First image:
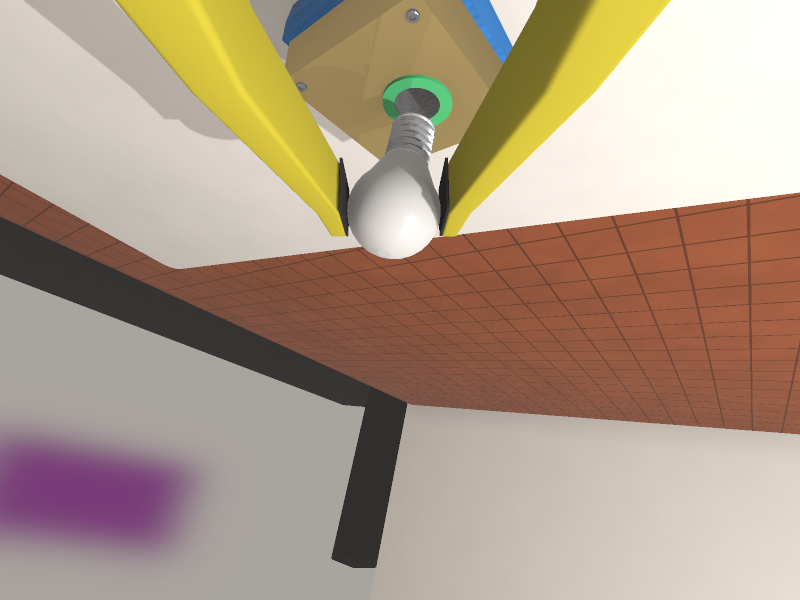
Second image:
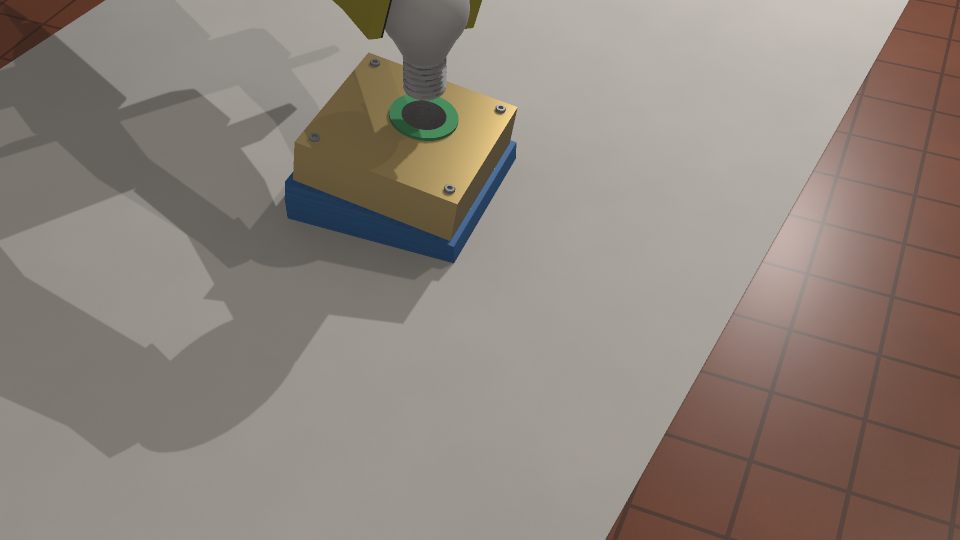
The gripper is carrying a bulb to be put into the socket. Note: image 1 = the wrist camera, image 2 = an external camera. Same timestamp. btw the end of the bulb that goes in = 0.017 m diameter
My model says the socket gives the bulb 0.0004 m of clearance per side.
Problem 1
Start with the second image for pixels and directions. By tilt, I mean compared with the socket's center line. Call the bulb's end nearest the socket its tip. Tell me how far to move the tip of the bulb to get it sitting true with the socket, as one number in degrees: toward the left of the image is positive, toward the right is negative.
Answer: 7°
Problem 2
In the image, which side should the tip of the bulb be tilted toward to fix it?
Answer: Left
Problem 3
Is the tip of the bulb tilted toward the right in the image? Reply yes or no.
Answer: yes
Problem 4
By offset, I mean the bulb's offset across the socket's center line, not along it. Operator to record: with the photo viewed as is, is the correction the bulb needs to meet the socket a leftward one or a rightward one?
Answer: Rightward
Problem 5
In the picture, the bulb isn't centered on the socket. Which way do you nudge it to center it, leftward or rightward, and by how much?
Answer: Rightward, 1 mm
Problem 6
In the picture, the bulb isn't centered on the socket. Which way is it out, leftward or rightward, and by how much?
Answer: Leftward, 1 mm
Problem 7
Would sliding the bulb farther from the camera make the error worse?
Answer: Yes
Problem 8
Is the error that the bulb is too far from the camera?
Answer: Yes
